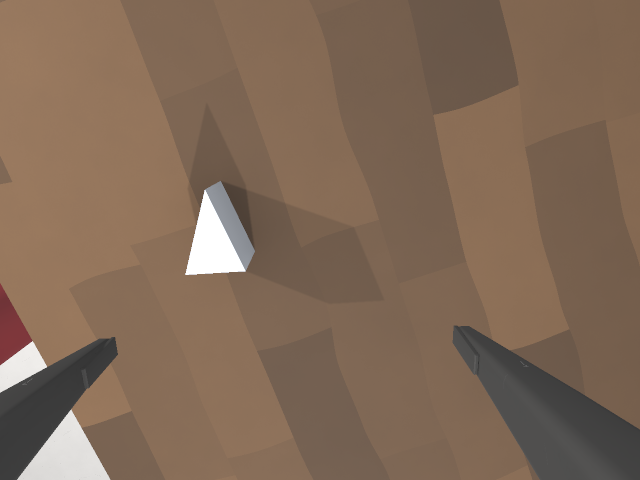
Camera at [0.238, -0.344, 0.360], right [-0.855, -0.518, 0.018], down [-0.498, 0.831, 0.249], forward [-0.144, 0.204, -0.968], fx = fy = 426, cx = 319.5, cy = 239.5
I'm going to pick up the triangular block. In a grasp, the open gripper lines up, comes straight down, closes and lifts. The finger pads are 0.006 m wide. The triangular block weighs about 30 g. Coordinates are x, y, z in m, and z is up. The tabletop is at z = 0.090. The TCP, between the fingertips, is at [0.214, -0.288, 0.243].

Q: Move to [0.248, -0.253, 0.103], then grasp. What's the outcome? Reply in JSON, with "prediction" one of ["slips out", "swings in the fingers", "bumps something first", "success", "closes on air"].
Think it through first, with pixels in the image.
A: Open fingertips: [141, 254] and [303, 249]
Their height above the table: 0.013 m
Way in: clear.
The fingers overlap it by 0.028 m from their tips.
Width at the pads: 0.032 m
Once gripped, the pads press on it about 20° from head-on.
Weight: about 30 g
Center of mass: [219, 237], 0.011 m horizontally from the middle of where it's gripped
The pads can hold that.
Answer: {"prediction": "success"}

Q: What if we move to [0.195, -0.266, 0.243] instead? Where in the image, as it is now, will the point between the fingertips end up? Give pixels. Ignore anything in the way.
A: [303, 420]

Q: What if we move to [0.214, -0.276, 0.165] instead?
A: [283, 281]

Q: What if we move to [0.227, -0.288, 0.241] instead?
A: [246, 314]

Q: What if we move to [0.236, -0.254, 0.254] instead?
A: [153, 414]
